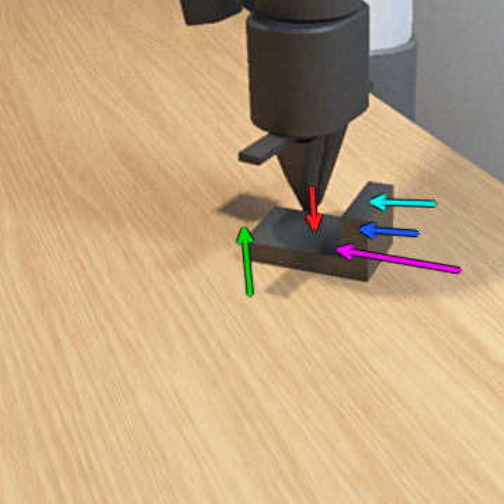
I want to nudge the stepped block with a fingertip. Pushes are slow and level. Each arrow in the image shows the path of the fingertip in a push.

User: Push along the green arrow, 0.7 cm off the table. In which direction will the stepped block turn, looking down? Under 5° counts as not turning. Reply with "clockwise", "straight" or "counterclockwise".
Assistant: clockwise
